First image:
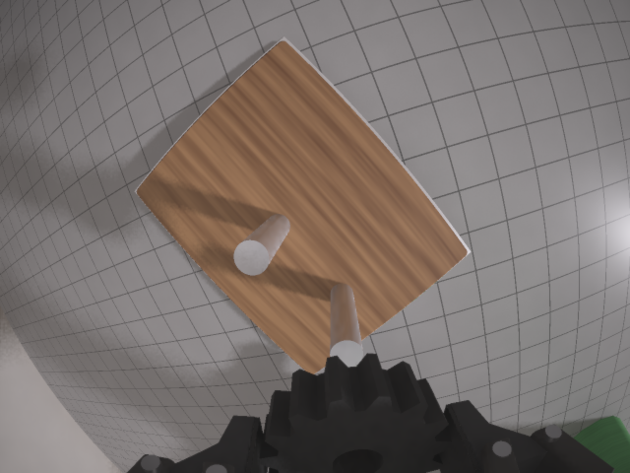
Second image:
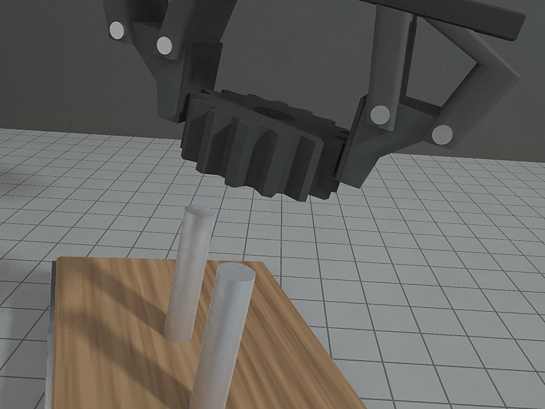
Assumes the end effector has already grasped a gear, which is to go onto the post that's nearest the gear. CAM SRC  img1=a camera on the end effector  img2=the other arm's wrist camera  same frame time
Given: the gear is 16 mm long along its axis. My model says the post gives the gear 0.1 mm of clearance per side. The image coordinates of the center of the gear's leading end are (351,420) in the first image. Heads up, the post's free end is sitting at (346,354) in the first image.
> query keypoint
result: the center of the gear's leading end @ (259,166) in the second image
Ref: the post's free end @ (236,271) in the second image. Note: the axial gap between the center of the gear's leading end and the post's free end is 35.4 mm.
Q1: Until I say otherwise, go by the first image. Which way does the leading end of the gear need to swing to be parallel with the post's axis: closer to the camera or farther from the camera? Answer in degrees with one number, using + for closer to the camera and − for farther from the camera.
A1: -2
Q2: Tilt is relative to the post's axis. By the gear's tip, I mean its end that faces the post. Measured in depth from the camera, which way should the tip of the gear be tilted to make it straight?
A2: Away from the camera
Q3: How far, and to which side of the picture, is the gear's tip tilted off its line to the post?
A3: 3° to the left
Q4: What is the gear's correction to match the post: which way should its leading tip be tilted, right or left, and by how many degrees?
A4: Right, 3 degrees
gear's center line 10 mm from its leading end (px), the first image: (355,446)
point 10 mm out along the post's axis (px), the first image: (347,369)
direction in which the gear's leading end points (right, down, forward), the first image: [-0.01, -0.24, 0.97]
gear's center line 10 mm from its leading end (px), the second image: (268,134)
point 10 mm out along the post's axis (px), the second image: (242,243)
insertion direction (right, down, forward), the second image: [-0.22, 0.92, 0.32]
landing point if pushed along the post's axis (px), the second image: (236,271)
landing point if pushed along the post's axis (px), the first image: (346,354)
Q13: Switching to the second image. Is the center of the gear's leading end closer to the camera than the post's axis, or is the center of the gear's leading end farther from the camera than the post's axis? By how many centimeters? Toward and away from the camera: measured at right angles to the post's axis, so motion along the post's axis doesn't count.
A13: 0.0 cm
